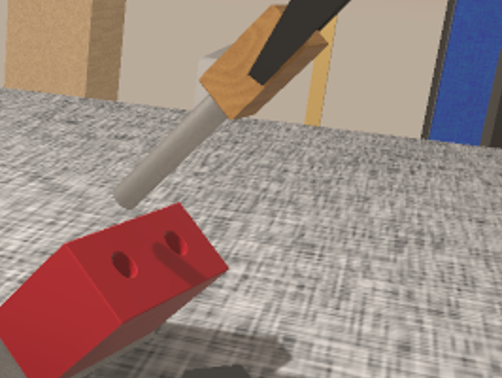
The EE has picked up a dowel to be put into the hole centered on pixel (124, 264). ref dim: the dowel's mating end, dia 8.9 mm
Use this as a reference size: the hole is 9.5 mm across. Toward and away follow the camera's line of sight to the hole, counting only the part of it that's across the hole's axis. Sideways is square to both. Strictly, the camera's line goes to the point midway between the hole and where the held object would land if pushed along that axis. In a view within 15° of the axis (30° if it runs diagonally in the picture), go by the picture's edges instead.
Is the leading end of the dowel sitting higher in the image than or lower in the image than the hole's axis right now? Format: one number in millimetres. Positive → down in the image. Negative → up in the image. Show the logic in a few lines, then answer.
Tip at (123, 198), hole at (124, 264)
Gap along the axis ≈ 7.2 mm
Pushed straight in, it lands at (110, 211)
Its miss has a component of 48.1 px up in the image
Scale that way ≈ 3.17 px/mm
Offset = 48.1 / 3.17 = 15.2 mm
Answer: -15.2

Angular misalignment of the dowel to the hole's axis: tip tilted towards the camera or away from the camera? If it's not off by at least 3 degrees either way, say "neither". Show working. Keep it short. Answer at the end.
If it were straight, the dowel would be seen about 58° from end-on
It's seen about 58° from end-on
Its rear end leans 58 - 58 = 0°
Answer: neither

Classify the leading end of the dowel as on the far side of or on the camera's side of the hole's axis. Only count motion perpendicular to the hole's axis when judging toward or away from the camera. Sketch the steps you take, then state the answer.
Tip at (123, 198), hole at (124, 264)
Gap along the axis ≈ 7.2 mm
Pushed straight in, it lands at (110, 211)
Its miss has a component of 25.6 px away from the camera
Scale that way ≈ 1.76 px/mm
Offset = 25.6 / 1.76 = 14.5 mm
Answer: far side
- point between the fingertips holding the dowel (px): (270, 67)
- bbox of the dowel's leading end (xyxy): [112, 187, 134, 209]
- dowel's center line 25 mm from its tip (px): (174, 148)
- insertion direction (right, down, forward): [-0.56, 0.56, 0.61]
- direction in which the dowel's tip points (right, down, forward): [-0.56, 0.56, 0.61]
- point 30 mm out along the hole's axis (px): (187, 206)
